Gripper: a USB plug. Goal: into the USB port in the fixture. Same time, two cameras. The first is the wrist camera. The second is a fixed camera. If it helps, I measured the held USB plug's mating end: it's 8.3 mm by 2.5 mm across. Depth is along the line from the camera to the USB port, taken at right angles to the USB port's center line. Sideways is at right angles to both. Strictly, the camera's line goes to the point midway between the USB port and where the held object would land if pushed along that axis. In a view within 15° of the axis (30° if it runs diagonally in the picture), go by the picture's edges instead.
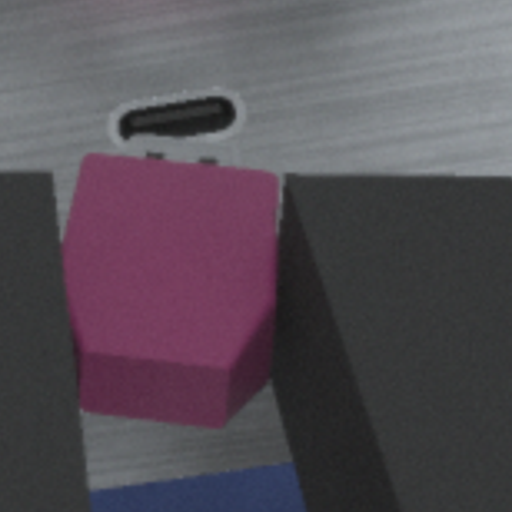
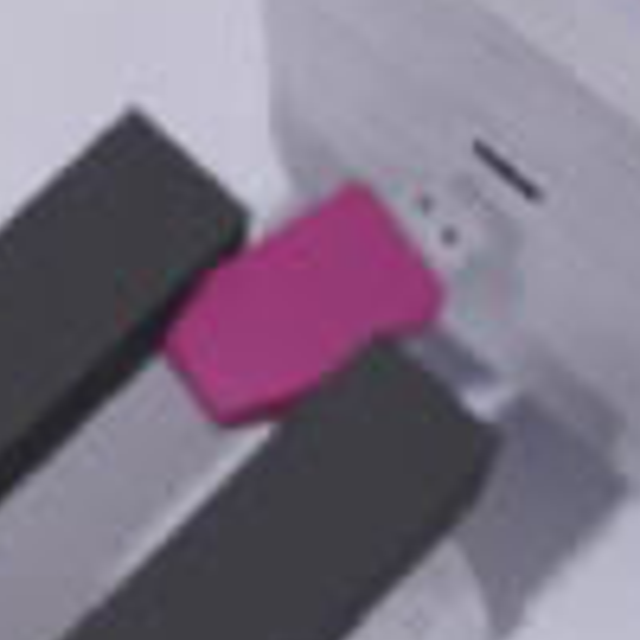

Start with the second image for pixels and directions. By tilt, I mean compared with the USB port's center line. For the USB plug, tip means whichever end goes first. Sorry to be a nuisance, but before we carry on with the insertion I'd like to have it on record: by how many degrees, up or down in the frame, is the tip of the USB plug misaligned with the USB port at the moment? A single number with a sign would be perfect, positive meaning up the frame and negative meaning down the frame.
-7°
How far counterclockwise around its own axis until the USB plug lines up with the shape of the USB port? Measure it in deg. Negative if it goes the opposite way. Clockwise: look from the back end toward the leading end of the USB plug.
13
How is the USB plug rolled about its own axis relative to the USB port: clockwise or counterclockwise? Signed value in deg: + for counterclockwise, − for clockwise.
-13
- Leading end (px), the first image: (183, 152)
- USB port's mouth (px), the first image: (176, 120)
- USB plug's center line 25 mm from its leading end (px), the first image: (157, 355)
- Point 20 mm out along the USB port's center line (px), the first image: (197, 271)
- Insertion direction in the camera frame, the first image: [0.05, -0.39, 0.92]
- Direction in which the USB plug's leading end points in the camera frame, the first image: [0.18, -0.37, 0.91]
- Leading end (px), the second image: (465, 207)
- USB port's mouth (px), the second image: (506, 170)
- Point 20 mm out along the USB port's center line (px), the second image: (338, 317)
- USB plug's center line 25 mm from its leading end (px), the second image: (226, 362)
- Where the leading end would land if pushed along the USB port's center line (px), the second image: (507, 170)
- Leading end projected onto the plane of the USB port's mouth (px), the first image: (178, 118)
